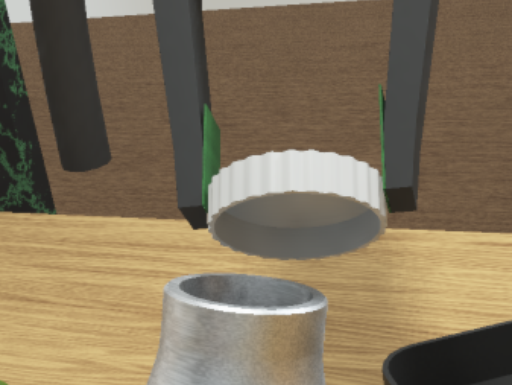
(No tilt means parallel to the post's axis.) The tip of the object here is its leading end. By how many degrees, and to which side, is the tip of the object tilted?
5° to the right
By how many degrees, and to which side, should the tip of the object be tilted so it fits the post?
5° to the left
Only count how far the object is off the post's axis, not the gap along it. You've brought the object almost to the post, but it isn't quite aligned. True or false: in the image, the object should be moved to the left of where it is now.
True
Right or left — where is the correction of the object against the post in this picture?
Left
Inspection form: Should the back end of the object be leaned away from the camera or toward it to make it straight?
The back end should be leaned 32° toward the camera.
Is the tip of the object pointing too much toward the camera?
Yes
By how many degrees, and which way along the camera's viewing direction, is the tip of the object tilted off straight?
32° toward the camera
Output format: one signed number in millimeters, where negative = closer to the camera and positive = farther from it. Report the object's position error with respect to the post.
6
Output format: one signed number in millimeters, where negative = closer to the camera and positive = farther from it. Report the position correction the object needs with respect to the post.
-6
